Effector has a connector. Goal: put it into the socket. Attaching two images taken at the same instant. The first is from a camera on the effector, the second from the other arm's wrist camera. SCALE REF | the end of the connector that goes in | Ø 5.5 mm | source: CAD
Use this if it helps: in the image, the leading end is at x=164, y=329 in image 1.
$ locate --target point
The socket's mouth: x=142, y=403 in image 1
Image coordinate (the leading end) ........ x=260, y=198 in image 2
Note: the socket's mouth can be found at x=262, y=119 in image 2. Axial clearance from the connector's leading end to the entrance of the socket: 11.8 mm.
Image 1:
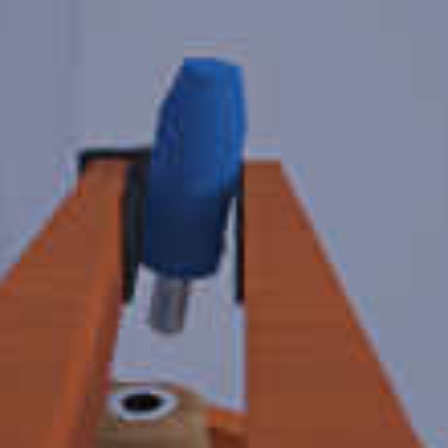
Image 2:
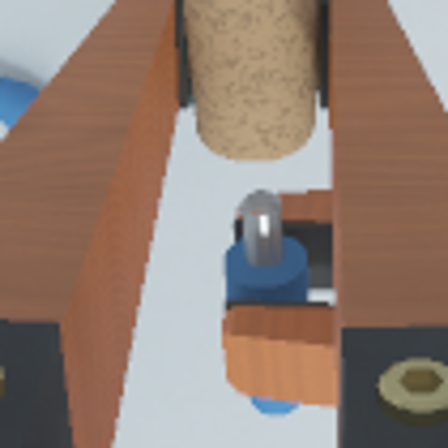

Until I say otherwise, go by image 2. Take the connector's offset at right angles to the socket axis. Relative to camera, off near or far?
Near

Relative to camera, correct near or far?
Far

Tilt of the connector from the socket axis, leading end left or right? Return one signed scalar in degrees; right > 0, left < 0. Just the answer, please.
-1

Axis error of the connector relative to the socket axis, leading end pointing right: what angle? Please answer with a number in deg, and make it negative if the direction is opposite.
-1

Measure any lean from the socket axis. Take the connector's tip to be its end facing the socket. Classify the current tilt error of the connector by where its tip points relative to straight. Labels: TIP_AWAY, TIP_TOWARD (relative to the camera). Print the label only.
TIP_AWAY

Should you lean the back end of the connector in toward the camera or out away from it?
away
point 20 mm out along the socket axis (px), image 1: x=137, y=277
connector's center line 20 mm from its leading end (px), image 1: x=187, y=201
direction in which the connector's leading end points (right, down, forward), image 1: [-0.19, 0.93, 0.33]
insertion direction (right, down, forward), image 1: [0.00, 0.95, 0.30]
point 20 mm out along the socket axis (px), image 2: x=268, y=217
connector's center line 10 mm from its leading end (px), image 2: x=265, y=254
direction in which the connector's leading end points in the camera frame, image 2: [-0.04, -0.90, -0.43]
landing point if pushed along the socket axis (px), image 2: x=256, y=138
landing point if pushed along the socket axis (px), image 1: x=166, y=401
